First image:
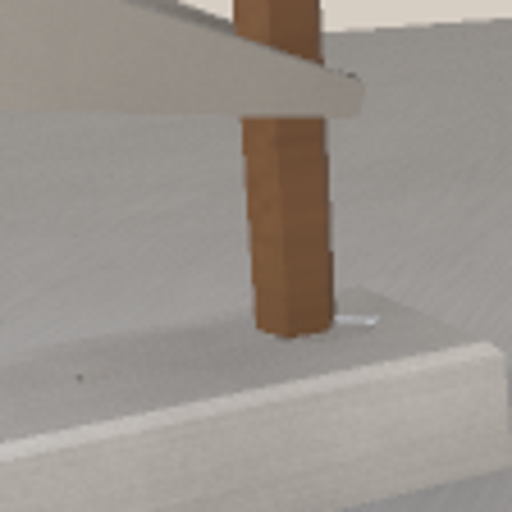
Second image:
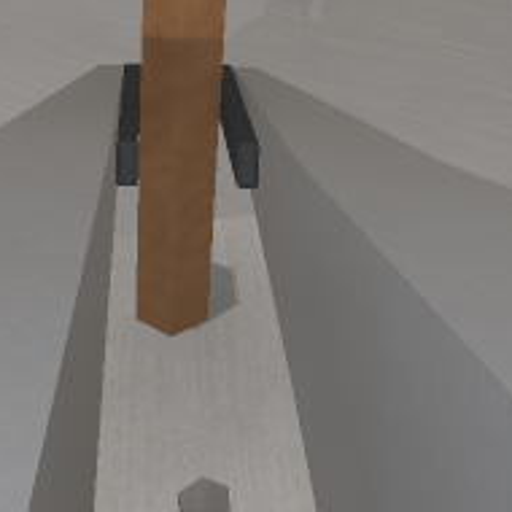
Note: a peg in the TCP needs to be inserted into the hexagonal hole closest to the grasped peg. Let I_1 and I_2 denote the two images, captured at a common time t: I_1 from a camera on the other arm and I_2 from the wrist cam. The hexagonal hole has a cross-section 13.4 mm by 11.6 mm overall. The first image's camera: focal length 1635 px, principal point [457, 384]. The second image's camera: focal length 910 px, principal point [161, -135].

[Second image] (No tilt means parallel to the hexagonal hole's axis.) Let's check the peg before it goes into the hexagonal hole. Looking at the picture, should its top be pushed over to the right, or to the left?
Left
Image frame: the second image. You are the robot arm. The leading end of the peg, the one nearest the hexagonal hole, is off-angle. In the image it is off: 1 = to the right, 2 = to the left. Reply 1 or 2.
2
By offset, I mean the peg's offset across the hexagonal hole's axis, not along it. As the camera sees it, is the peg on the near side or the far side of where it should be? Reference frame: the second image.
the near side
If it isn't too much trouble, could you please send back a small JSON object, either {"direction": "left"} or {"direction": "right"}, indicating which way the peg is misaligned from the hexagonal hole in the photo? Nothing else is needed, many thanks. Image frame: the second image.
{"direction": "left"}
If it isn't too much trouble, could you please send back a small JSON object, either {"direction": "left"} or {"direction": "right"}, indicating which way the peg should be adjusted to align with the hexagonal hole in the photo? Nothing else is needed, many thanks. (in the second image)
{"direction": "right"}
